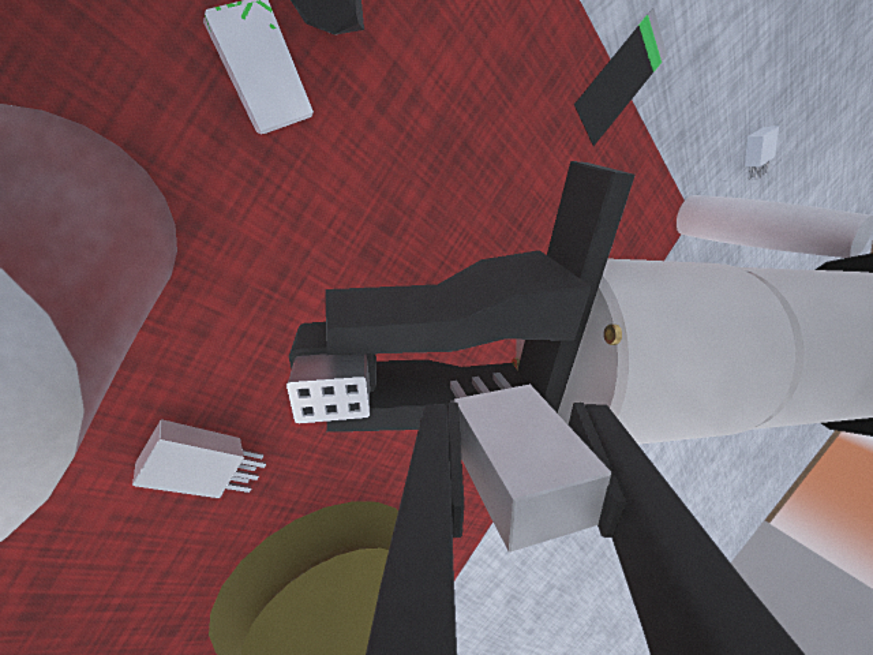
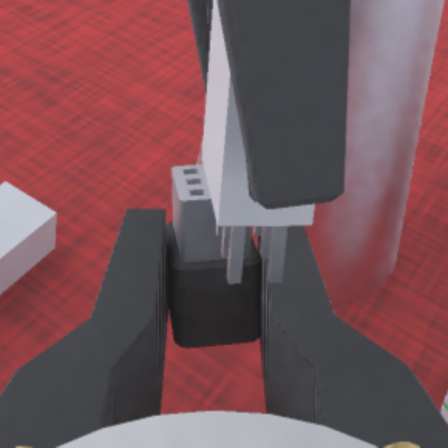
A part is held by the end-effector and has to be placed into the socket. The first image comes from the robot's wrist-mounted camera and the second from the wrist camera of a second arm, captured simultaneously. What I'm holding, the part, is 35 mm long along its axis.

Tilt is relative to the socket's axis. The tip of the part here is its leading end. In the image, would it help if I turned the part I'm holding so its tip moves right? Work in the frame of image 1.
Yes
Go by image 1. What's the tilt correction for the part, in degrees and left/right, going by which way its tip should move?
10° right
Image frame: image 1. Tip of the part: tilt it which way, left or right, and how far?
10° to the right
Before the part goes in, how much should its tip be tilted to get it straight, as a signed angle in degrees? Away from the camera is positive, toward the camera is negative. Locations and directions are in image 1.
-4°
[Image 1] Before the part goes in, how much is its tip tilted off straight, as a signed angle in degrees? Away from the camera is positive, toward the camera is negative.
+4°
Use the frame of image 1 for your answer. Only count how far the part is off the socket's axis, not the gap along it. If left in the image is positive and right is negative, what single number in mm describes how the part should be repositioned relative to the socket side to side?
+32.0 mm
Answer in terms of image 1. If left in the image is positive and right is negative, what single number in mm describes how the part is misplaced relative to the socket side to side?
-32.0 mm
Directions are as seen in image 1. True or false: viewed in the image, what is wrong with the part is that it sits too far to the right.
True
